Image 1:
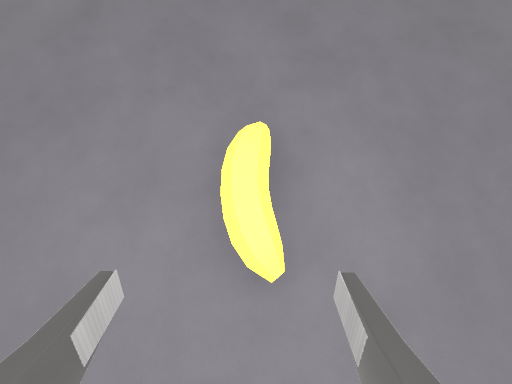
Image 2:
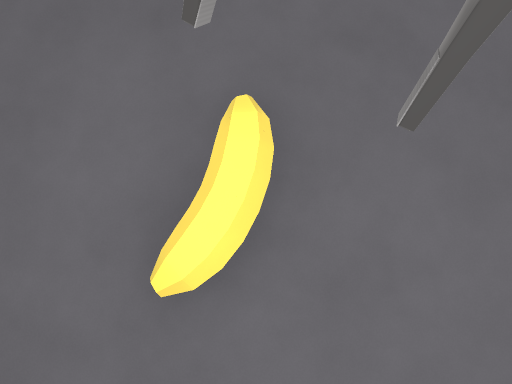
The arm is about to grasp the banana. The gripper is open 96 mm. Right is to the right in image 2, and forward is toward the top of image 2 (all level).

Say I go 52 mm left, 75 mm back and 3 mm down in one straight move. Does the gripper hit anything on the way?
No.
